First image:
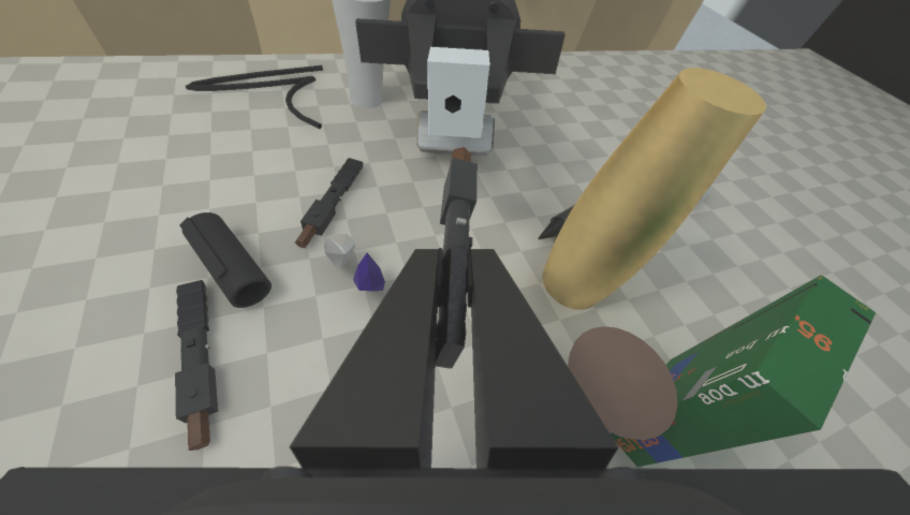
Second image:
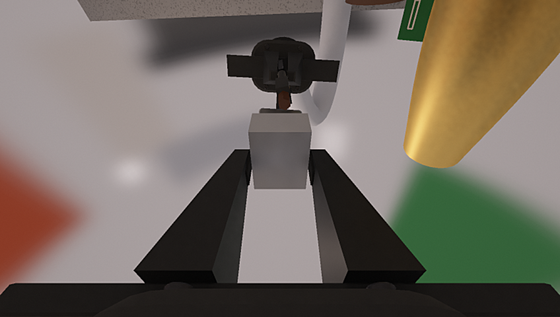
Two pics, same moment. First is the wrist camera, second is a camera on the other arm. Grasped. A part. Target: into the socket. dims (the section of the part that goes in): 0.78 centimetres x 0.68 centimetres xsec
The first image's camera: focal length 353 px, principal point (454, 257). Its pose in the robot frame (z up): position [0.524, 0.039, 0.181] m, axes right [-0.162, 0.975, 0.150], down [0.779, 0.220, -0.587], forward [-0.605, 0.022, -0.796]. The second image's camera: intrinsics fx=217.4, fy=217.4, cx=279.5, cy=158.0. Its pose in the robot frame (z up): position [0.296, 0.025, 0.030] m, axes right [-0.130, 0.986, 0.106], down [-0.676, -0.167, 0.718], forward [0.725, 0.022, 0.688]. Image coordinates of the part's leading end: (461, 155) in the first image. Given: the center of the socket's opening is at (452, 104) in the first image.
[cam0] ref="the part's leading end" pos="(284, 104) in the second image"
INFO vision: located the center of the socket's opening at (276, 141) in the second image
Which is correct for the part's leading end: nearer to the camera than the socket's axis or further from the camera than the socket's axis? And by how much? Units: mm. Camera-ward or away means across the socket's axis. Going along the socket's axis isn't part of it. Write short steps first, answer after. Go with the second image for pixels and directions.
Leading end at (284, 104), socket at (276, 141)
Gap along the axis ≈ 34.1 mm
Pushed straight in, it lands at (285, 135)
Its miss has a component of 6.0 px nearer to the camera
Scale that way ≈ 1.73 px/mm
Offset = 6.0 / 1.73 = 3.5 mm
=> Nearer, 3.5 mm
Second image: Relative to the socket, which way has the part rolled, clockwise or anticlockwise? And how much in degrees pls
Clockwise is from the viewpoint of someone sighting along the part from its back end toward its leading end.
Clockwise, 12 degrees
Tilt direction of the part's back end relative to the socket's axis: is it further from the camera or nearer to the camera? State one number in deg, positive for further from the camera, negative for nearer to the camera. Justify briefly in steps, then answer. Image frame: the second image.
Leading end at (284, 104)
50 mm back along its center line: (282, 78)
If it were straight, that would be at (283, 77)
The difference has a component of 0.8 px further from the camera
At about 1.29 px/mm, that's 0.8 / 1.29 = 0.6 mm
Its back end leans asin(0.6 / 50) = 1° that way, so its leading end points nearer to the camera
=> 1
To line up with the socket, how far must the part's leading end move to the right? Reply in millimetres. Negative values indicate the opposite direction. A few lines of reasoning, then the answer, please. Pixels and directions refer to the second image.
Leading end at (284, 104), socket at (276, 141)
Gap along the axis ≈ 34.1 mm
Pushed straight in, it lands at (285, 135)
Its miss has a component of 9.2 px to the right
Scale that way ≈ 2.06 px/mm
Offset = 9.2 / 2.06 = 4.5 mm
=> -4.5
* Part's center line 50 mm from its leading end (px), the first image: (455, 251)
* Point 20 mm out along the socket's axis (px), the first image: (451, 127)
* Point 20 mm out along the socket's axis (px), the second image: (277, 121)
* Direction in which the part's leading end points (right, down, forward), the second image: [0.02, 0.61, -0.79]
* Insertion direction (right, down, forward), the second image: [0.00, 0.62, -0.78]
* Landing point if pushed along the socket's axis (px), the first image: (462, 112)
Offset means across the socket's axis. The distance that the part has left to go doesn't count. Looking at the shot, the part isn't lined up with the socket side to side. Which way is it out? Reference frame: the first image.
Right
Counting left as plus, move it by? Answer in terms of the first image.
4.4 mm
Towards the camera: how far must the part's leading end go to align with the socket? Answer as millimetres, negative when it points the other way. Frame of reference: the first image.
3.5
